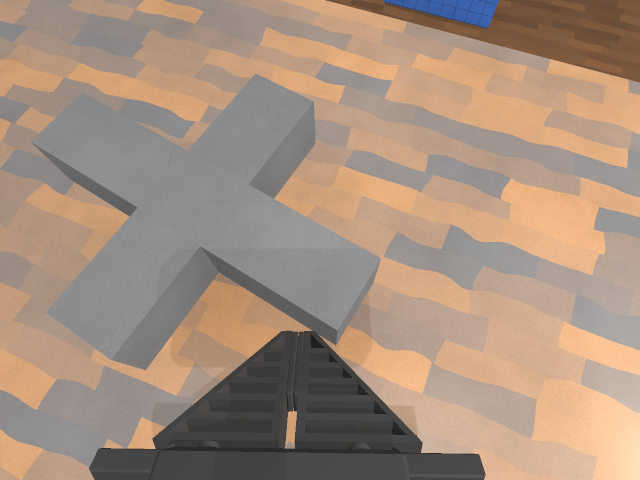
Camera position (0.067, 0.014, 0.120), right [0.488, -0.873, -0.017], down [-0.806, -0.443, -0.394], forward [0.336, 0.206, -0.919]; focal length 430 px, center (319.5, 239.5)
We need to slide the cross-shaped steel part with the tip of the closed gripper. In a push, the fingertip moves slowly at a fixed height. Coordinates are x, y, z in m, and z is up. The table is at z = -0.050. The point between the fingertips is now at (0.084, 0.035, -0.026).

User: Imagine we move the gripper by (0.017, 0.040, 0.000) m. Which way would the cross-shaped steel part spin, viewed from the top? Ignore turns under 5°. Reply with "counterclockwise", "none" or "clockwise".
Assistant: counterclockwise
